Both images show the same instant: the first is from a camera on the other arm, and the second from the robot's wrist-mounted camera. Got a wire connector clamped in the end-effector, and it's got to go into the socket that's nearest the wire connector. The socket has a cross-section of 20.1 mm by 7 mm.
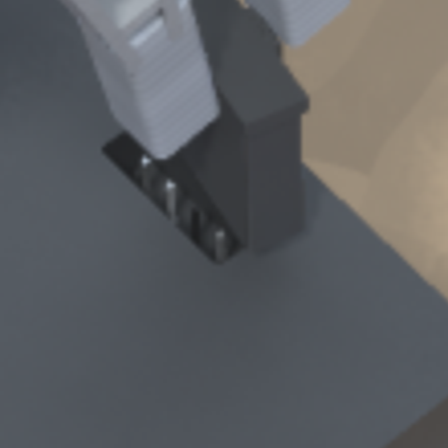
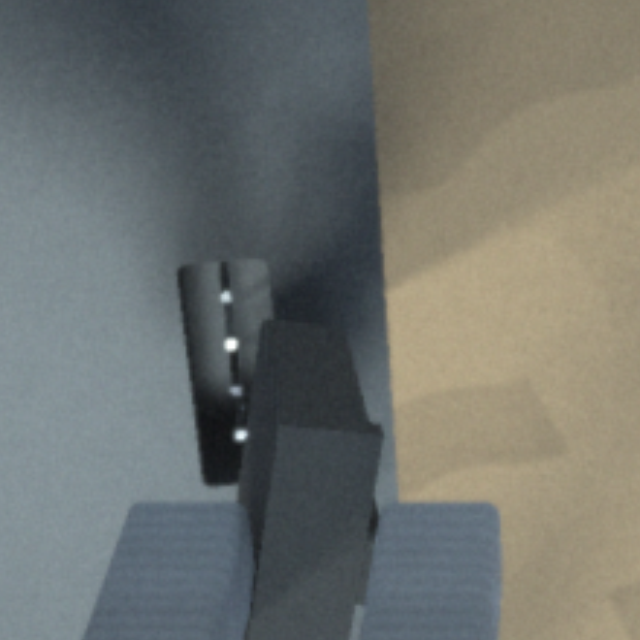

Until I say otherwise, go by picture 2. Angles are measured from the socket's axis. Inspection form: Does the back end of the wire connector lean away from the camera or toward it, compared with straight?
The back end leans 5° toward the camera.

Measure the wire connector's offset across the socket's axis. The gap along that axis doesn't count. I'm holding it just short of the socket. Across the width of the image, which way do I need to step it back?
To the left.

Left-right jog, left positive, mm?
3.8 mm

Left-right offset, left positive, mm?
-3.8 mm

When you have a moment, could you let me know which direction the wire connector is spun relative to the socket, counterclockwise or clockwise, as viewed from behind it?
Clockwise

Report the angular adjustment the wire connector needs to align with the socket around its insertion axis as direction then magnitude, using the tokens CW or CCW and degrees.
CCW 13

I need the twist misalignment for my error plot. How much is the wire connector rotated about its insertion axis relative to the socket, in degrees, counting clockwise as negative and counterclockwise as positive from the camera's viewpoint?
-13°

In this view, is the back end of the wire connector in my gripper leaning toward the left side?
No

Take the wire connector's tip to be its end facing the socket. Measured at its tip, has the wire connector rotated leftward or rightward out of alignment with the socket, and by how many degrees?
Leftward, 2°

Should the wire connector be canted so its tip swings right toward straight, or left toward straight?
Right

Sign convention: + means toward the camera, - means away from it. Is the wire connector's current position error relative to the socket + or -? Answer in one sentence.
The error is -.

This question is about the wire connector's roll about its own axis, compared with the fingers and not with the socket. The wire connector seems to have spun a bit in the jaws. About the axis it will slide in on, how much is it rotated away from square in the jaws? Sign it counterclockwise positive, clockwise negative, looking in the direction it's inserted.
-12°
